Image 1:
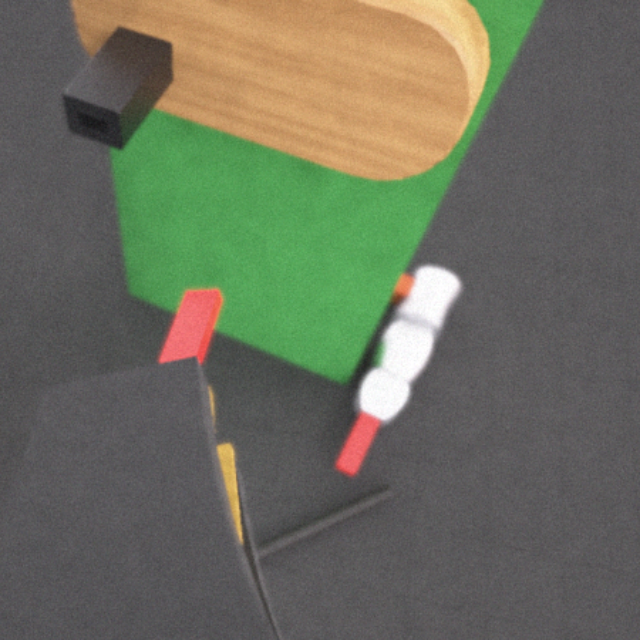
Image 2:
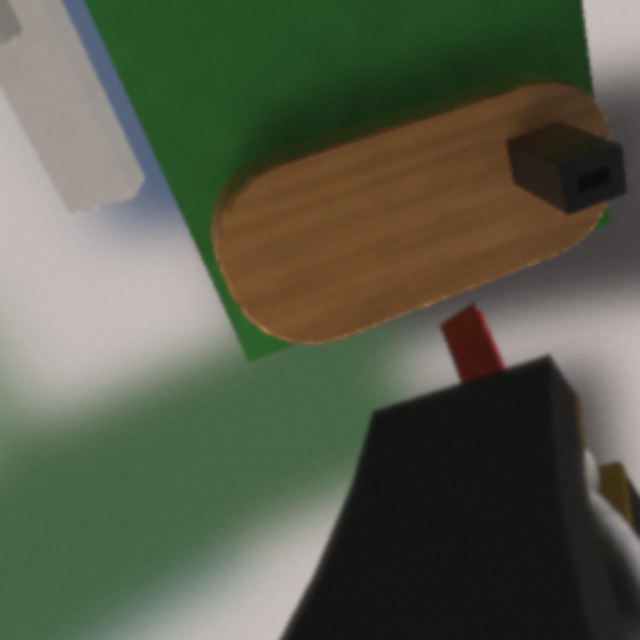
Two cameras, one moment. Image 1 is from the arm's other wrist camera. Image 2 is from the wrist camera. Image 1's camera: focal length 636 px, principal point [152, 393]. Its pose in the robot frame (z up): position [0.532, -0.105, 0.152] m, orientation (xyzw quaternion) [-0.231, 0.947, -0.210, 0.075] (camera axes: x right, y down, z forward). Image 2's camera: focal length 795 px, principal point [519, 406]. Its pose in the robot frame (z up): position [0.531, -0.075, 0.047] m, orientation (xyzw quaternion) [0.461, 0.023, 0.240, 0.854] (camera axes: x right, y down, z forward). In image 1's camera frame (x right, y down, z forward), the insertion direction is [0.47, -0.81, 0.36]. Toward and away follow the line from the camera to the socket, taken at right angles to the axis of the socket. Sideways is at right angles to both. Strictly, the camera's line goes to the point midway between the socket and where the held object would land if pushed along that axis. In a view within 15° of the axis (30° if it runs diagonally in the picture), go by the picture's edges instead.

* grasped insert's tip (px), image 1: [204, 295]
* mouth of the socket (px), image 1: [92, 122]
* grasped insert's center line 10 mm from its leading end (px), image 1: [182, 355]
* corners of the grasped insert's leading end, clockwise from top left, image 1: [186, 290], [219, 289], [222, 299], [190, 300]
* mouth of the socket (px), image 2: [594, 179]
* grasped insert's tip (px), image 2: [460, 318]
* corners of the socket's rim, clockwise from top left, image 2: [576, 177], [608, 165], [610, 182], [579, 193]
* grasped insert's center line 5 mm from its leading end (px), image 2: [472, 346]
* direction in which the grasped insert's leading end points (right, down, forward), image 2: [-0.28, -0.64, 0.71]
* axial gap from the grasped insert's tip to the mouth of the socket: 20.6 mm
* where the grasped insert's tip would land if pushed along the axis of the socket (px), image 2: [398, 256]
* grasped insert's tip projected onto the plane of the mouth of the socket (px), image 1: [270, 182]
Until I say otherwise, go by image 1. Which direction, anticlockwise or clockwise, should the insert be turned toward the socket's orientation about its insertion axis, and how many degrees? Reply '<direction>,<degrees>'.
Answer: clockwise,22
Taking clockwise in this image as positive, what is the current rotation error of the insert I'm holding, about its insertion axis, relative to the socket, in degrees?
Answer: -22°
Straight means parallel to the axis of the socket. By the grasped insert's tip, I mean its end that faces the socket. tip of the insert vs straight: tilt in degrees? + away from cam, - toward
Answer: +13°
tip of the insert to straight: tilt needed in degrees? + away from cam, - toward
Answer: -13°
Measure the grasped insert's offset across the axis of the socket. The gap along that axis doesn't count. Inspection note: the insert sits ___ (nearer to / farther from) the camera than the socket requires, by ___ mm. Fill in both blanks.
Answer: Nearer to, 13.0 mm
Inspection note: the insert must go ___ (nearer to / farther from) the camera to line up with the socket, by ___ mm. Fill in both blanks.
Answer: Farther from, 13.0 mm
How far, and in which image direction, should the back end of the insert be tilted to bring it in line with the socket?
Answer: 6° to the left
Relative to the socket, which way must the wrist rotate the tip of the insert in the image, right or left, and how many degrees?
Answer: Right, 6 degrees
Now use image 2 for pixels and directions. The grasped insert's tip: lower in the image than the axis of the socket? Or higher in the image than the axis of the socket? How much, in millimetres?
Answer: lower, 6.4 mm
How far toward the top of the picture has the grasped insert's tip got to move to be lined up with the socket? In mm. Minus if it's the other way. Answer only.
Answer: 6.4
